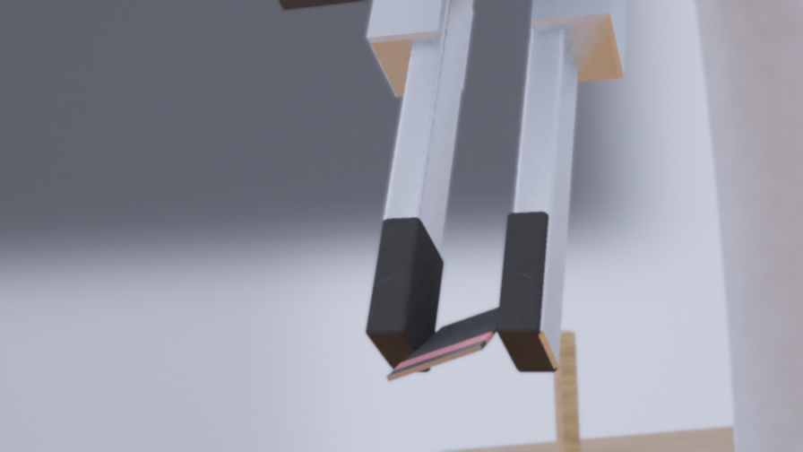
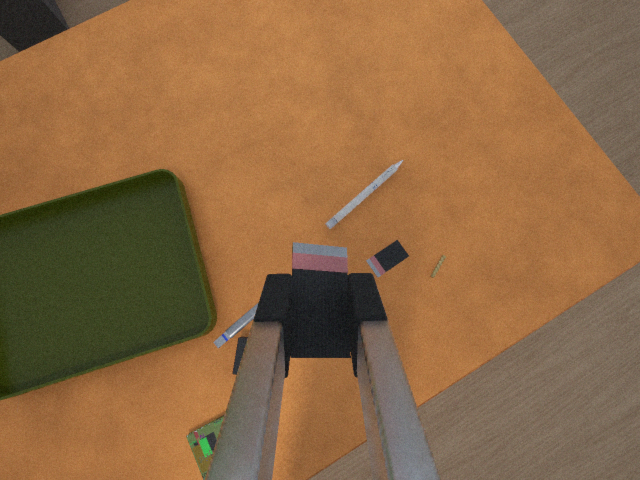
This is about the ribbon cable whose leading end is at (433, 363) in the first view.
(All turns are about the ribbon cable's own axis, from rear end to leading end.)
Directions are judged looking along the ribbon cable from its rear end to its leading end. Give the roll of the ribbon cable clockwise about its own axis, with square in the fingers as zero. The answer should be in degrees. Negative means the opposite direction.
18

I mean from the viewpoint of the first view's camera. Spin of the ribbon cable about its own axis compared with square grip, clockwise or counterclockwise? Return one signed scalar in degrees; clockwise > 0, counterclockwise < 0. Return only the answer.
-18

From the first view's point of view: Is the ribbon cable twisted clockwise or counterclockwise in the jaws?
counterclockwise
